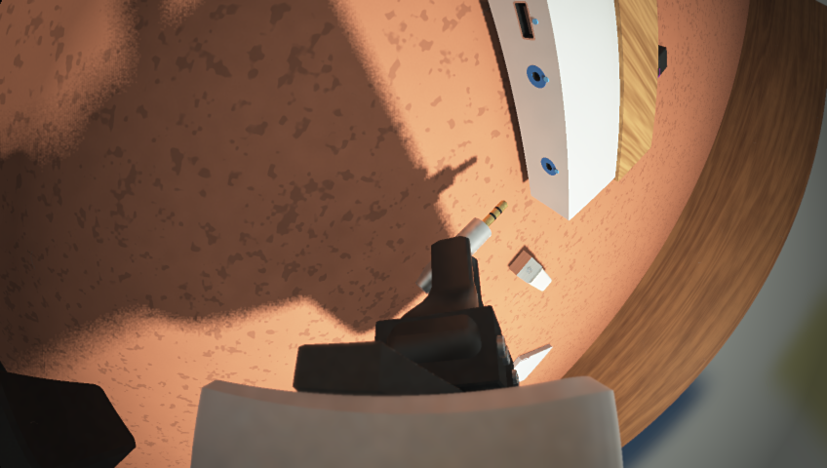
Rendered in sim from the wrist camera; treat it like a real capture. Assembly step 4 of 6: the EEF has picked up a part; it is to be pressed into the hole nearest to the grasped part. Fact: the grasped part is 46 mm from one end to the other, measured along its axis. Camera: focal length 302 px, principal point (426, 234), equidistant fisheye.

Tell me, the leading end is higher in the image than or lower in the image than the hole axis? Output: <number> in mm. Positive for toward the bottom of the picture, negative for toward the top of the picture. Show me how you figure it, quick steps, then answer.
Leading end at (505, 202), hole at (548, 166)
Gap along the axis ≈ 26.1 mm
Pushed straight in, it lands at (549, 168)
Its miss has a component of 2.1 px toward the bottom of the picture
Scale that way ≈ 2.39 px/mm
Offset = 2.1 / 2.39 = 0.9 mm
Final answer: 0.9

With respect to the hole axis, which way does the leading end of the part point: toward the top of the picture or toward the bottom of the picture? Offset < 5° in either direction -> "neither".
Up

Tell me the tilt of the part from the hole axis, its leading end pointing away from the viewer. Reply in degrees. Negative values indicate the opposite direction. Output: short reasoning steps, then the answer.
If it were straight, the part would be seen about 67° from end-on
It's seen about 63° from end-on
Its tail end leans 67 - 63 = 4° toward the viewer, so its leading end points away from the viewer
Final answer: 4

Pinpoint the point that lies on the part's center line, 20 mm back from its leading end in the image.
(471, 237)

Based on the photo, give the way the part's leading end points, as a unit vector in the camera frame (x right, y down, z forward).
[0.70, -0.68, 0.22]

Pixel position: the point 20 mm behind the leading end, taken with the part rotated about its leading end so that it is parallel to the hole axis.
(465, 232)
